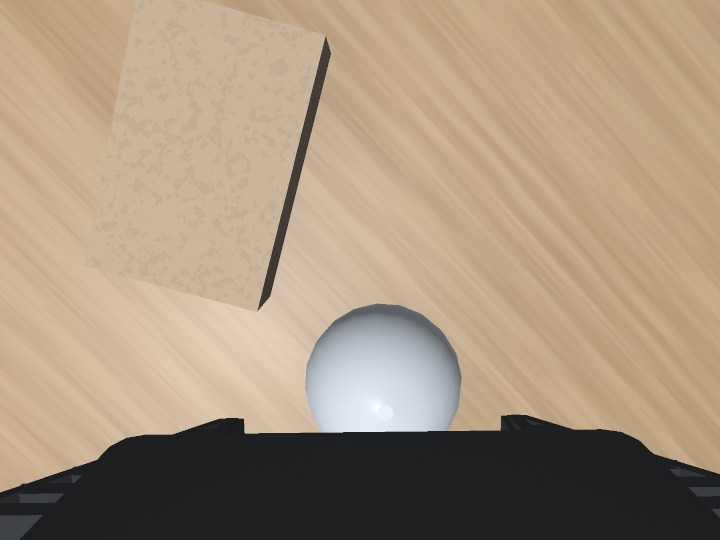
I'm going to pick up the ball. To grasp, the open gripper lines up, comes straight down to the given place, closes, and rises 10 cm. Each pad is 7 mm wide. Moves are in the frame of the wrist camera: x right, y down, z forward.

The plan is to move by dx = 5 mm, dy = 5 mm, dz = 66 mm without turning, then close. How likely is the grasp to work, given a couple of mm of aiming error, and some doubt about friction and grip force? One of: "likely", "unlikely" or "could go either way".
likely

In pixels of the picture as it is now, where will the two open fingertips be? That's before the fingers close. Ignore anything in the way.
(296, 392) and (468, 390)

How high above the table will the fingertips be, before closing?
15 mm

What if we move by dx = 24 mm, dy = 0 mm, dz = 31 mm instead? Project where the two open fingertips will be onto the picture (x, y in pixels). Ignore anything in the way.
(345, 401) and (553, 398)

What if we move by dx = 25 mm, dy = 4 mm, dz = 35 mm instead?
(349, 410) and (553, 408)

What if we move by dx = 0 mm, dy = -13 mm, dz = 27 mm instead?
(263, 359) and (477, 356)

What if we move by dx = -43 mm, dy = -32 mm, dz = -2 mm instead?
(65, 302) and (322, 298)
